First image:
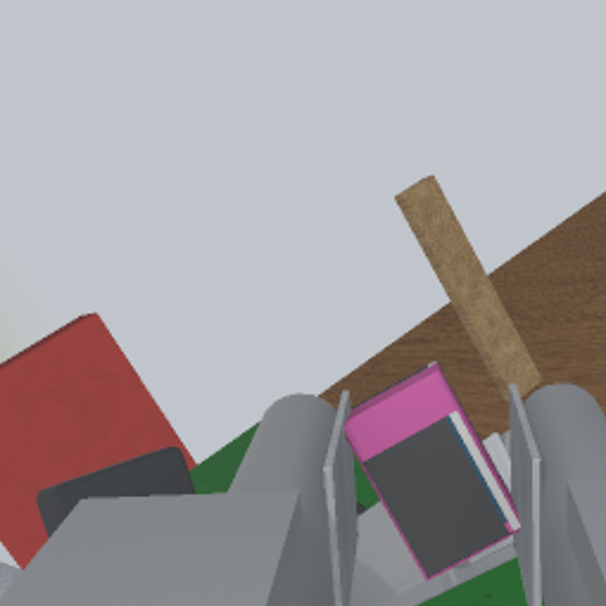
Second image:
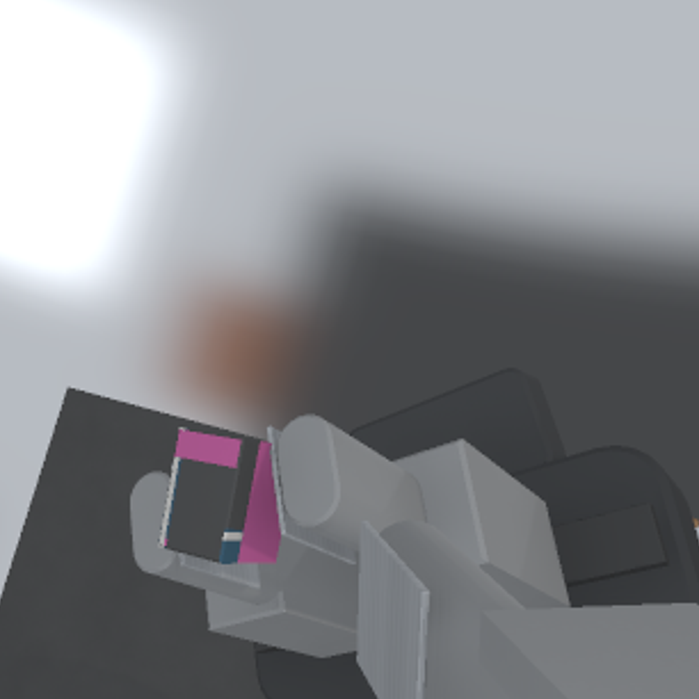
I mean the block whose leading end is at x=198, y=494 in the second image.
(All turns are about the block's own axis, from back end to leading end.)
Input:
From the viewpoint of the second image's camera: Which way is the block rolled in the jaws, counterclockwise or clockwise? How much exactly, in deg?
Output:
27° clockwise
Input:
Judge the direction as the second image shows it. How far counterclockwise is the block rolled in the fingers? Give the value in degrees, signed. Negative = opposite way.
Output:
-27
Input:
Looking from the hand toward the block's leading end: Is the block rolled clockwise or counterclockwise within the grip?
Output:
counterclockwise
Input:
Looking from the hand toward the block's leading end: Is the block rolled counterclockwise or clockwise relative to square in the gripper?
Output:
counterclockwise
